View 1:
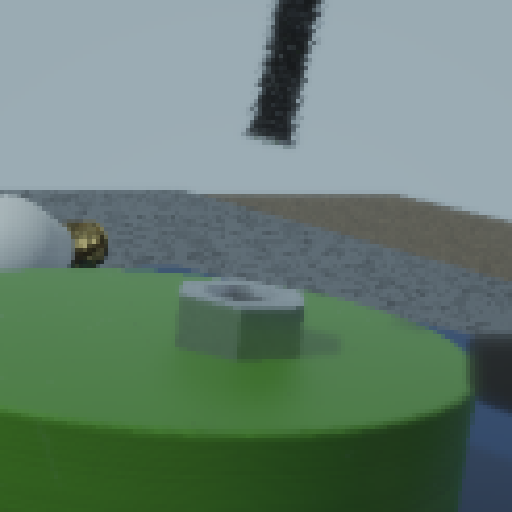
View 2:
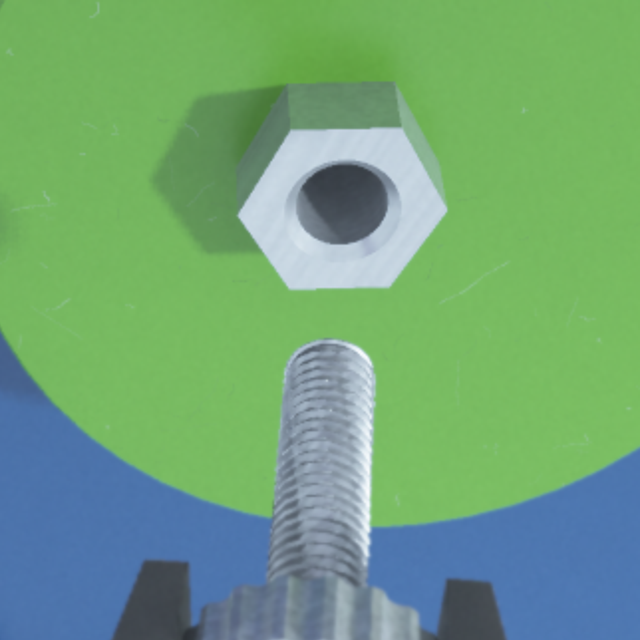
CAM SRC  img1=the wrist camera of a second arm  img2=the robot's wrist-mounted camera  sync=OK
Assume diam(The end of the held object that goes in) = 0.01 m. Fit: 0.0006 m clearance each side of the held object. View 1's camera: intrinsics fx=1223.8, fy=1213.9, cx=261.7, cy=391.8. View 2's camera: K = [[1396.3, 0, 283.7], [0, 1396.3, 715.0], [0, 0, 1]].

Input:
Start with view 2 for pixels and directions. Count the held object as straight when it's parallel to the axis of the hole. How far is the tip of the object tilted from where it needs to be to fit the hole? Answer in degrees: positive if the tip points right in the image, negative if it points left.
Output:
+5.7°
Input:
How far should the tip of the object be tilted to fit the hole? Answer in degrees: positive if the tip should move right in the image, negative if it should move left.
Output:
-5.7°
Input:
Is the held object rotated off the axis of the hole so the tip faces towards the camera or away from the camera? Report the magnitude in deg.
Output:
Away, 2.6 deg
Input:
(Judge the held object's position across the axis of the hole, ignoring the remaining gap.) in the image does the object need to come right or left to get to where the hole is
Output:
right
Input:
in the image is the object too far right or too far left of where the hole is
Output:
too far left
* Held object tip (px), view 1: [269, 141]
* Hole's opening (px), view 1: [242, 292]
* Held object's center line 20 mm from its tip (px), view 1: [293, 24]
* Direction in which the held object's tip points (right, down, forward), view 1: [-0.20, 0.94, 0.26]
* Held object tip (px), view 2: [330, 372]
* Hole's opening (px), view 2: [342, 212]
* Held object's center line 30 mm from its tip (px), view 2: [316, 574]
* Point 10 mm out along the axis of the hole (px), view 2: [348, 265]
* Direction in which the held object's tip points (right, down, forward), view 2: [0.06, -0.80, 0.60]
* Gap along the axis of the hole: 27.0 mm
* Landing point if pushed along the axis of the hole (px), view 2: [316, 220]
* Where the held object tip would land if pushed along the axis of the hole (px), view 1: [254, 291]
